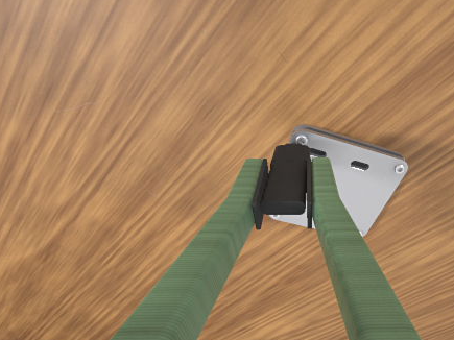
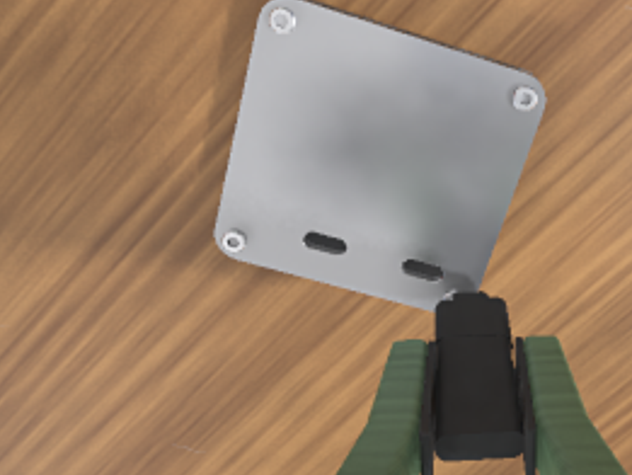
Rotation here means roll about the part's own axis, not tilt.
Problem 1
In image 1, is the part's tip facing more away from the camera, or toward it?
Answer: away

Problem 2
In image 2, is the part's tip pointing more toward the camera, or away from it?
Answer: away
